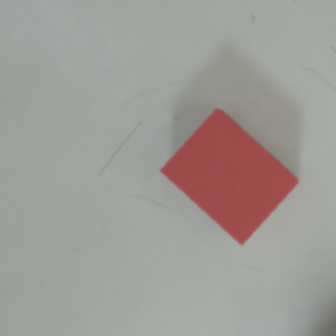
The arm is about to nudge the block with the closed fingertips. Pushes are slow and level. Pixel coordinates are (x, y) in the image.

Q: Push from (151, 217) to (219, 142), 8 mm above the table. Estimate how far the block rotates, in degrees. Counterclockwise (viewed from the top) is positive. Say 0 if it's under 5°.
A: -56
